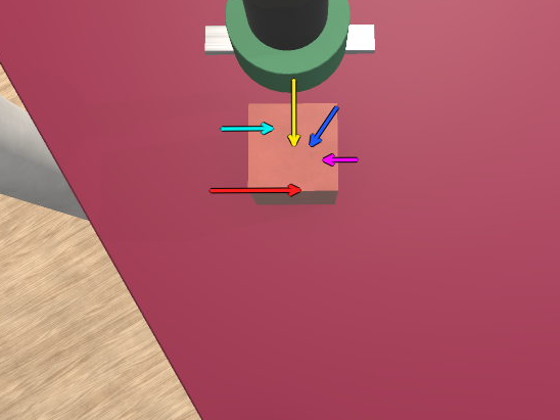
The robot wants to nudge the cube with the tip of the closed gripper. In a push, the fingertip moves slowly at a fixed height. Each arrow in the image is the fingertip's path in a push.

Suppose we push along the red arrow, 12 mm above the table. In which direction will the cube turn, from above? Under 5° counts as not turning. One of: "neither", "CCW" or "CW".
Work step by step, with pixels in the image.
The push goes from (211, 190) to (298, 190).
In the image, it goes mostly right.
The center of mass is at (294, 157). Projected to the push's height, it's at (295, 163).
The push's line passes below the center of mass.
Pushing right, below the center of mass, turns it counterclockwise.
Answer: CCW
